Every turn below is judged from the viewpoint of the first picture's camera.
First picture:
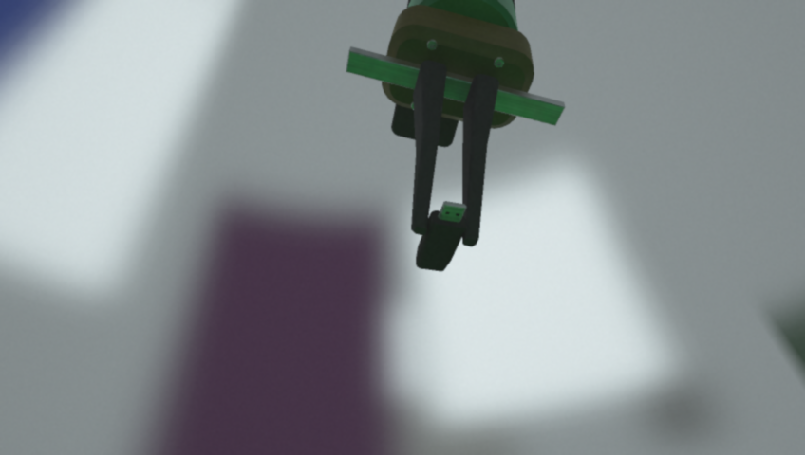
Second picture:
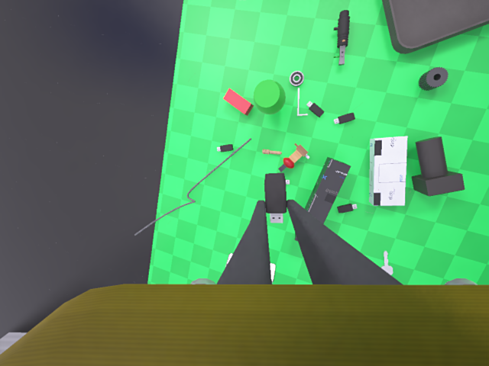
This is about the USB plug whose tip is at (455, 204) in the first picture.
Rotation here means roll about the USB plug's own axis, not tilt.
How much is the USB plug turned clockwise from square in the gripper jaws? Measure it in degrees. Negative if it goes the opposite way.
-8
